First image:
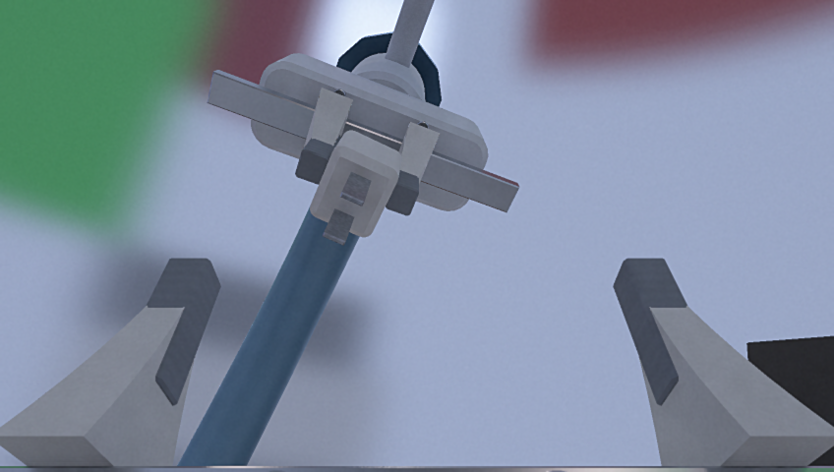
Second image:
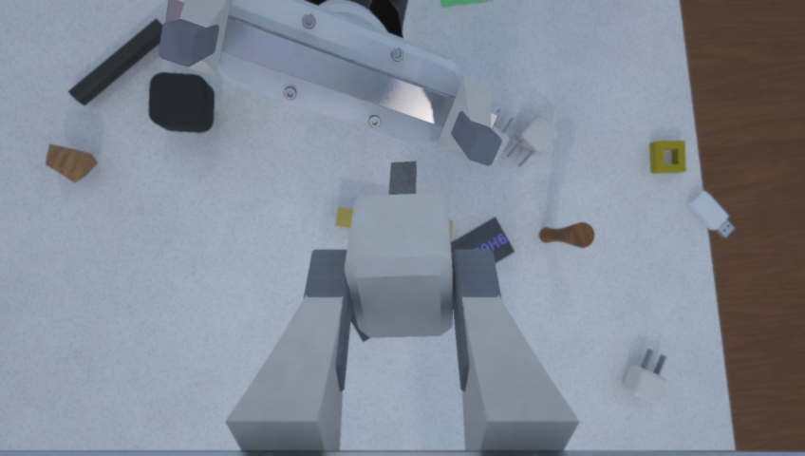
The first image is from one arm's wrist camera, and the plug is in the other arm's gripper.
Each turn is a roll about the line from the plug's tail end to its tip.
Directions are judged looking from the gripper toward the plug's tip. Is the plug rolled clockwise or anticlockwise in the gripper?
Anticlockwise
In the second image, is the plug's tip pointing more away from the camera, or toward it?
Away
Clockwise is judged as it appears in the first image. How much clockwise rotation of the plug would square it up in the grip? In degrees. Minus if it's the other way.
-4.5
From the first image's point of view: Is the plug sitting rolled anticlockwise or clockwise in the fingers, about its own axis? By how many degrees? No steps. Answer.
Clockwise, 4.5°
